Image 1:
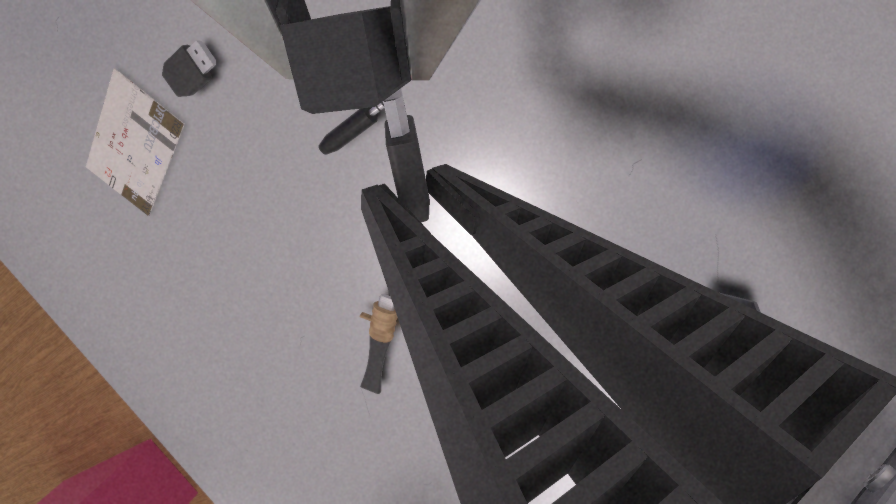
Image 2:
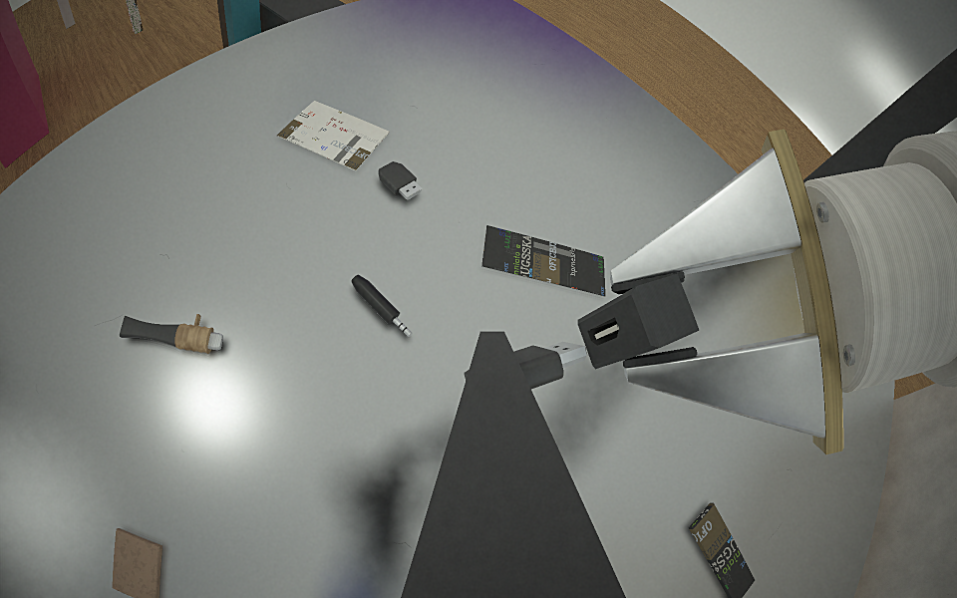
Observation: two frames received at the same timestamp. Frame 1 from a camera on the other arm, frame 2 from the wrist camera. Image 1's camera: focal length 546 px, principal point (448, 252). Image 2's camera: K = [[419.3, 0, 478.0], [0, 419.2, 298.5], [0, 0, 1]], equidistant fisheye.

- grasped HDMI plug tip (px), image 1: (392, 91)
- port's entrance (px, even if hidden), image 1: (366, 93)
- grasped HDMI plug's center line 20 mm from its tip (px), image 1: (408, 169)
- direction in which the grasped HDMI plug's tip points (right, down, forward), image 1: [-0.16, -0.84, -0.52]
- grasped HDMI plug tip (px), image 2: (575, 350)
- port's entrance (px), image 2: (603, 333)
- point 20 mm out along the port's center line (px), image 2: (539, 355)
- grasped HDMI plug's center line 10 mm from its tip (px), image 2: (545, 361)
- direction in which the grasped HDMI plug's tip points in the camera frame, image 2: [0.94, -0.26, 0.23]
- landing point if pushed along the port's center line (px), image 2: (581, 348)
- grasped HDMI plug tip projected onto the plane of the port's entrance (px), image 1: (390, 81)

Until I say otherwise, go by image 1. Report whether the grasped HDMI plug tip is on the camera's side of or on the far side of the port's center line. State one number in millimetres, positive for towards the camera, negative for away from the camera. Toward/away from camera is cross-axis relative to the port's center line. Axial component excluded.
-12.2

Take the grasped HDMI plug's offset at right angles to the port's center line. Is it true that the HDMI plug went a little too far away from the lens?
Yes

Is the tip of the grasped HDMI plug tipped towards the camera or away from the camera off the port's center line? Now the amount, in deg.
6° towards

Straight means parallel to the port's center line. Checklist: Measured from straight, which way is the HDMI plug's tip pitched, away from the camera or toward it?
The tip is pitched 6° toward the camera.

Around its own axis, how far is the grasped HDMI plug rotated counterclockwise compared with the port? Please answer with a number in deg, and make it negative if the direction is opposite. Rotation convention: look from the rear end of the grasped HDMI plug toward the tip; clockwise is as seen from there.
-16

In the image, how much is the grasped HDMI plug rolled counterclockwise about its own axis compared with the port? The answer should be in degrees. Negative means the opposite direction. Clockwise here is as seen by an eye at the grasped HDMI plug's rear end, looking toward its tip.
-16

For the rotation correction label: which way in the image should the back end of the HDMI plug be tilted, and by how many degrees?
Left, 2°
